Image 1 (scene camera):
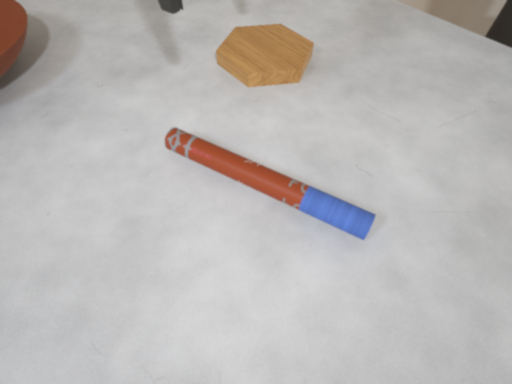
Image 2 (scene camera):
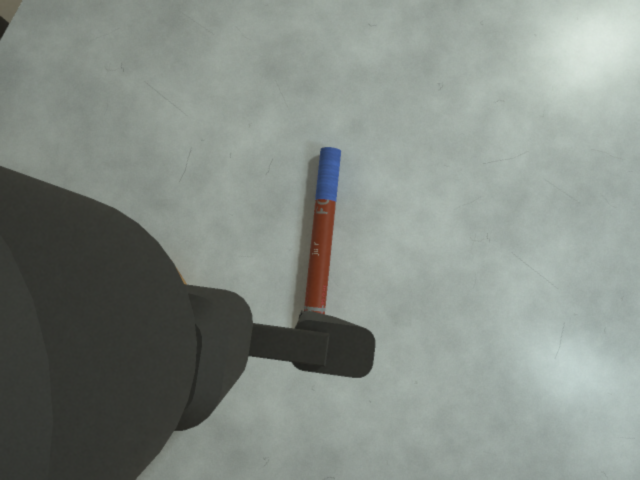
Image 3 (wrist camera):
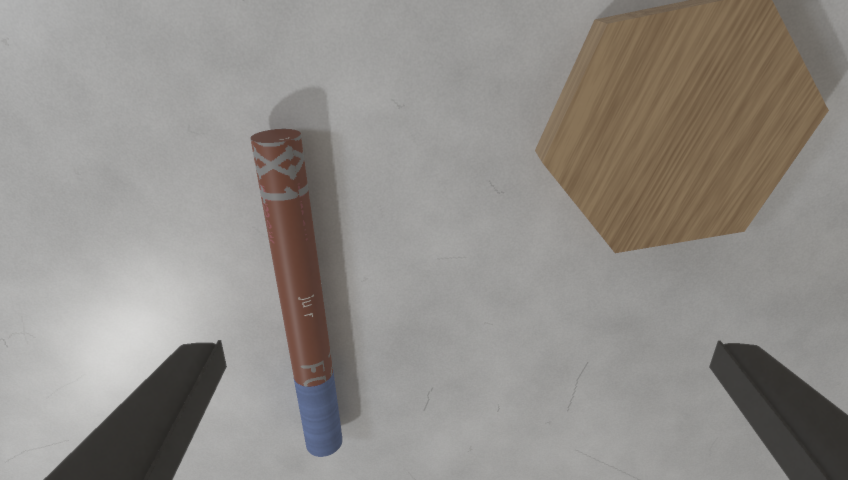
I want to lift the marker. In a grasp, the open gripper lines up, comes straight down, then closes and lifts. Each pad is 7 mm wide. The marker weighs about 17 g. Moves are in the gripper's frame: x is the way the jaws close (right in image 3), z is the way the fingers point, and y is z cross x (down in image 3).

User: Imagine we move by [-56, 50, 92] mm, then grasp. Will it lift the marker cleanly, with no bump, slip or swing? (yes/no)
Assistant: yes
